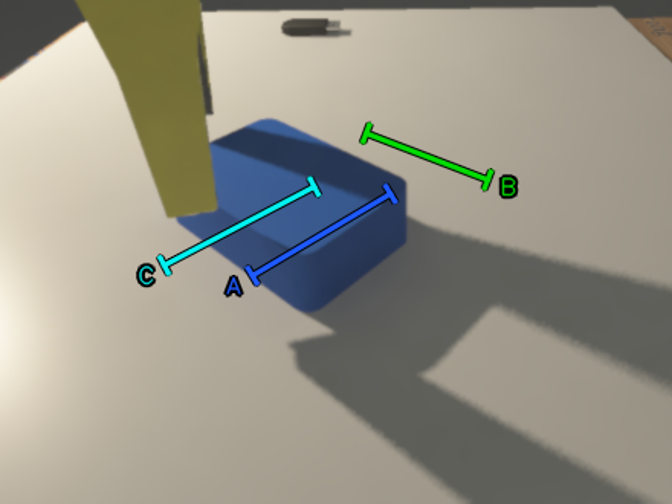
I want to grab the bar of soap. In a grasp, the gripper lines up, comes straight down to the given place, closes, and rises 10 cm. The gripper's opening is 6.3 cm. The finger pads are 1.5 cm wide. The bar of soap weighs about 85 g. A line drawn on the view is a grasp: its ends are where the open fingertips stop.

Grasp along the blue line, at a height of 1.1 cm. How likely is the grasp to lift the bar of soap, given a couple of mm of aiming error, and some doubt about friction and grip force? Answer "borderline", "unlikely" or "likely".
likely
